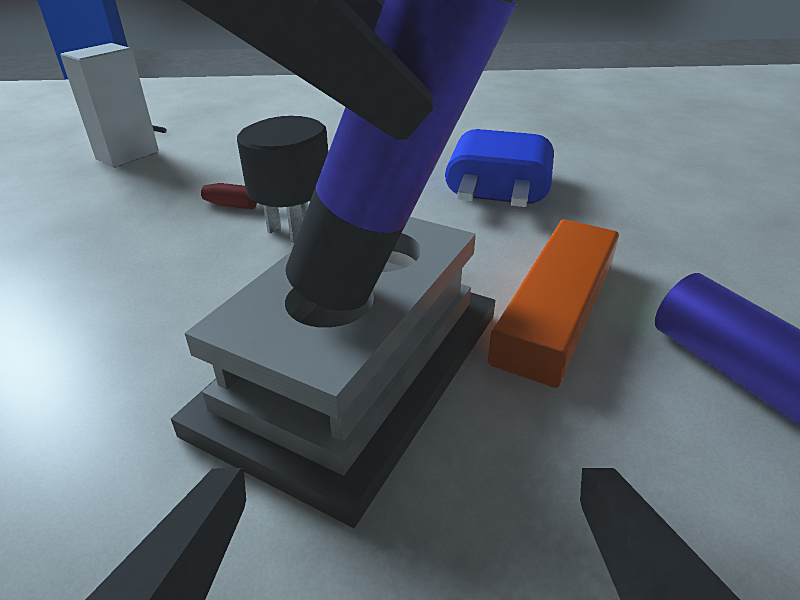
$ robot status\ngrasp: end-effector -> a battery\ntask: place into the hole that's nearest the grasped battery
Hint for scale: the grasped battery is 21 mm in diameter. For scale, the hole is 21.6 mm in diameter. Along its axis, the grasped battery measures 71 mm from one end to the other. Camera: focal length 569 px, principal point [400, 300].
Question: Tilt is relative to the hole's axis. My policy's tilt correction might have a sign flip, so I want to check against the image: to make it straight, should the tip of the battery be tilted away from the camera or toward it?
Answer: The tip should be tilted toward the camera.
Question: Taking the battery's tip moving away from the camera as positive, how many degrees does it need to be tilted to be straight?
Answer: -5°
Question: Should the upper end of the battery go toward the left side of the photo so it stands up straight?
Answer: Yes
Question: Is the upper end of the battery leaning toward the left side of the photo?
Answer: No
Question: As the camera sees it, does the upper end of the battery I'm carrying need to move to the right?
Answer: No
